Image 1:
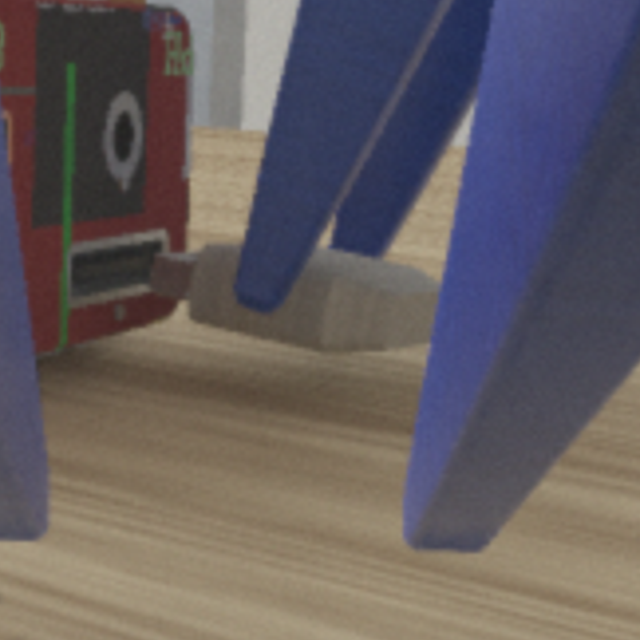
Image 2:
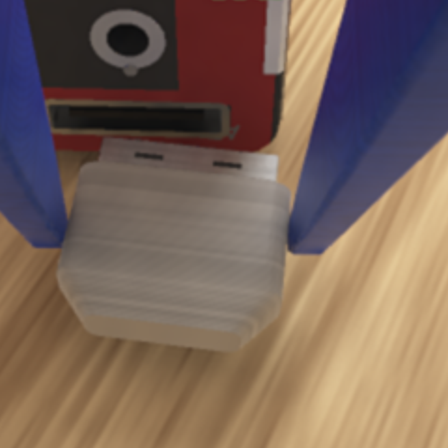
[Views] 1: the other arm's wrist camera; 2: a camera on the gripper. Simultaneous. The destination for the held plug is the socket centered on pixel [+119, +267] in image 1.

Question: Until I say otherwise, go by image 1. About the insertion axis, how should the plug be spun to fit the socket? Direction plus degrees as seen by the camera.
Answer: CCW 3°
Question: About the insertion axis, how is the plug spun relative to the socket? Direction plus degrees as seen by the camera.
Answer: CW 3°
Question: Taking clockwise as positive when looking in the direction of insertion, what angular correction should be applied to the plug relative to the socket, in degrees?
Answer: -3°
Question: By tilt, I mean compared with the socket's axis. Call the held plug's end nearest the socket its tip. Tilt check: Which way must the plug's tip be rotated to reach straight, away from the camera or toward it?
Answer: The tip must be rotated 3° toward the camera.
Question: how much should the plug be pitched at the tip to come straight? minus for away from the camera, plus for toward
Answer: +3°
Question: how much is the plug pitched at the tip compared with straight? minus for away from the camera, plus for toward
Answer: -3°
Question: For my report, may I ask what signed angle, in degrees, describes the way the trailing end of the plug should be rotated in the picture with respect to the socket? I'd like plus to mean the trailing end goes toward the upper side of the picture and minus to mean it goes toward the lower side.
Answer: +7°
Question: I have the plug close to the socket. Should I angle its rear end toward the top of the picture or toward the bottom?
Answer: Top
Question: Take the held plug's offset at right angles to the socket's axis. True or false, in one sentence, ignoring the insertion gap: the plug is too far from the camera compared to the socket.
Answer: True, it is too far from the camera.
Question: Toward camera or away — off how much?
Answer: 9 mm away from the camera.
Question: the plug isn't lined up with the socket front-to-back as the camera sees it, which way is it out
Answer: back, away from the camera
